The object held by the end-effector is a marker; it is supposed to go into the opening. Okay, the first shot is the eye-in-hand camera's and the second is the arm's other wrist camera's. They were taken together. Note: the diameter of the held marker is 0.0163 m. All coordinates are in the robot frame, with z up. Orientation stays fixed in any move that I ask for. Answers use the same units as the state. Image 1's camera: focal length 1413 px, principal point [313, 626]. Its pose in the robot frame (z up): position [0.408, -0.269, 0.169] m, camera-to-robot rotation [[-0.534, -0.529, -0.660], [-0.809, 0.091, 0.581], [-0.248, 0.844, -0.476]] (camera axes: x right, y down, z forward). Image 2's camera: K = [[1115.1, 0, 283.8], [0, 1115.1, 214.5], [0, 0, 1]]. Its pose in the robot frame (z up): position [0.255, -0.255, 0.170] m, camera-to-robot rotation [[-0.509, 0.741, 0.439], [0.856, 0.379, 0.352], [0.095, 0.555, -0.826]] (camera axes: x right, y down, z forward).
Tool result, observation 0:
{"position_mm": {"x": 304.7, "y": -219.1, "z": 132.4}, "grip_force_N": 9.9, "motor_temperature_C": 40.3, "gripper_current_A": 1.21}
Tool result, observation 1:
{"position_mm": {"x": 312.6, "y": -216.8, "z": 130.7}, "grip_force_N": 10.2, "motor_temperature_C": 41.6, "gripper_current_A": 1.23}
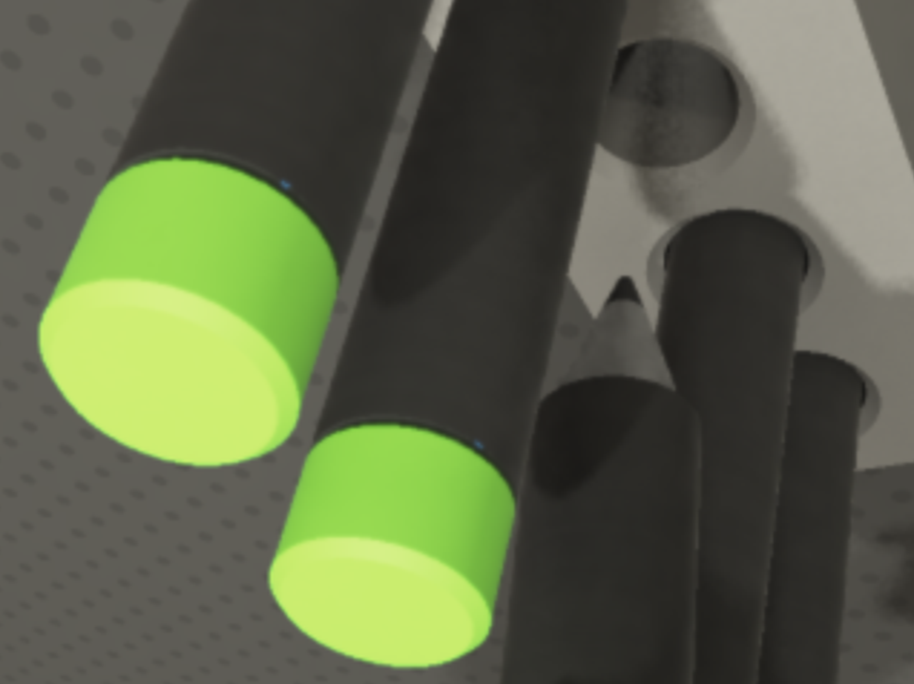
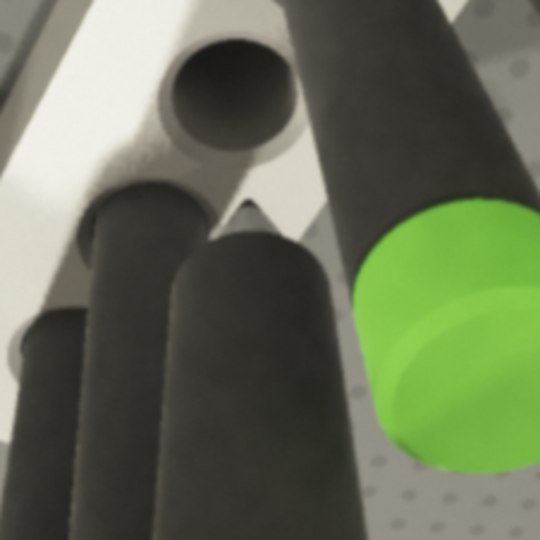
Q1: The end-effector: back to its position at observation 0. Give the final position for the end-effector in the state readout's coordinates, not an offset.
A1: {"x": 304.7, "y": -219.1, "z": 132.4}

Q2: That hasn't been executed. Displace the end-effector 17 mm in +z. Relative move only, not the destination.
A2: {"x": 0.0, "y": 0.0, "z": 17.0}
